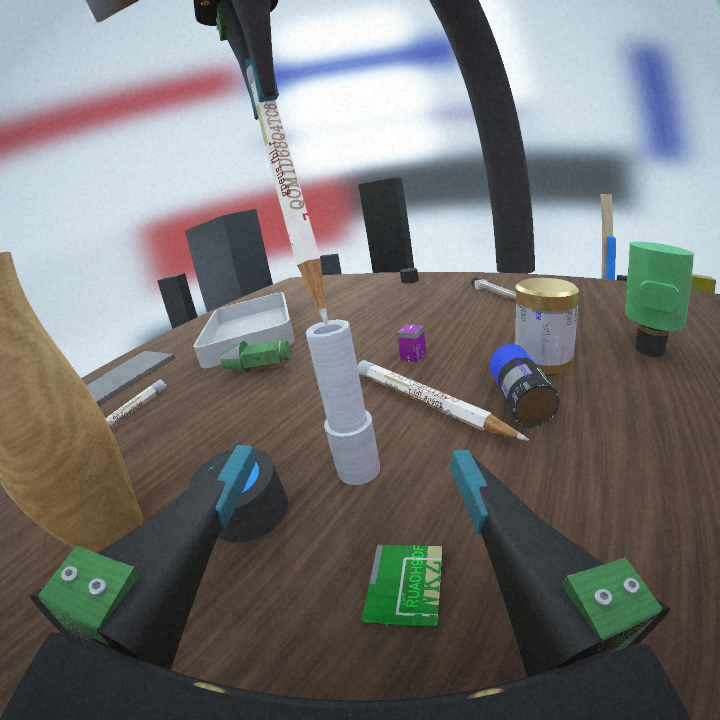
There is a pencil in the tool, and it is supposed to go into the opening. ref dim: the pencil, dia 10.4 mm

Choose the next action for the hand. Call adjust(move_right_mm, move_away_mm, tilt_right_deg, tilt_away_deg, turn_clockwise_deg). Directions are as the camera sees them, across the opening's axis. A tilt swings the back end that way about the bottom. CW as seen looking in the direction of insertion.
adjust(0.0, 0.4, 4, -20, 0)
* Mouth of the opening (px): x=327, y=327
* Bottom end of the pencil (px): x=326, y=325
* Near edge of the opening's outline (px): x=328, y=331
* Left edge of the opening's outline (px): x=313, y=330
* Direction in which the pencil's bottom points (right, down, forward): [0.28, 0.96, 0.10]
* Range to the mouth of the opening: 12.5 cm
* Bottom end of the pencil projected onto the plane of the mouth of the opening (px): x=327, y=327
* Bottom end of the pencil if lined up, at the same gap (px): x=326, y=324
